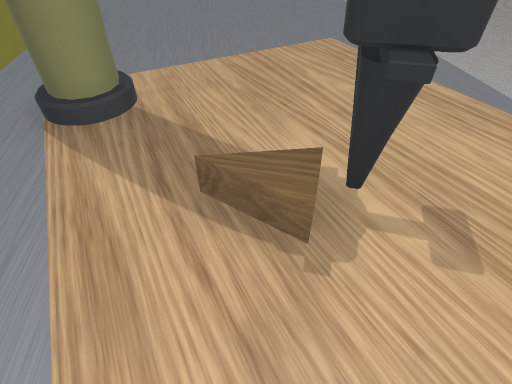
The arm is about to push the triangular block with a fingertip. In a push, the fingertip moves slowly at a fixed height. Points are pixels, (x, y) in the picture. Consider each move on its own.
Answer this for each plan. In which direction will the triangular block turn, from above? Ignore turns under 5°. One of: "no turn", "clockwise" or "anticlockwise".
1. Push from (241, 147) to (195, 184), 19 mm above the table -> anticlockwise
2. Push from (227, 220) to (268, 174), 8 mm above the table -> clockwise
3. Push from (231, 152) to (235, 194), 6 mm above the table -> anticlockwise
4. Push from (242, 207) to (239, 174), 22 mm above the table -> clockwise
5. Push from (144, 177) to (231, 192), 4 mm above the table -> no turn
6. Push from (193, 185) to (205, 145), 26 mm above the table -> clockwise
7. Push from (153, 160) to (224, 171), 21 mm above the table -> no turn
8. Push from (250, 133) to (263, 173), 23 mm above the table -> anticlockwise
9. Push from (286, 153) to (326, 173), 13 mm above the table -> clockwise
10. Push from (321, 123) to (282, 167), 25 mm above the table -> clockwise
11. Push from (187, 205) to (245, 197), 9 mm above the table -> clockwise
